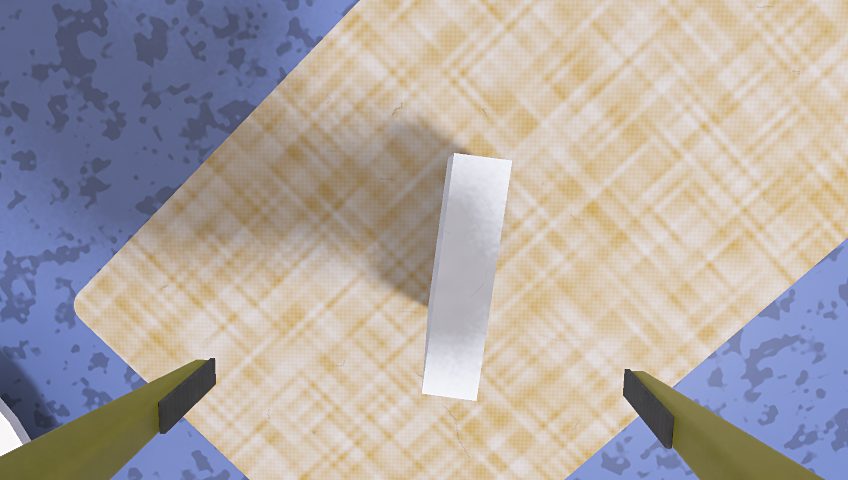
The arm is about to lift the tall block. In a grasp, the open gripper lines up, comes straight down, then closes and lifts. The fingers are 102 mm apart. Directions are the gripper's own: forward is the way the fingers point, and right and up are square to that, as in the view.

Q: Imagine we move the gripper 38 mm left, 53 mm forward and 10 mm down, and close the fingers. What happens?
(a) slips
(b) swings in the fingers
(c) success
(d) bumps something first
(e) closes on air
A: d
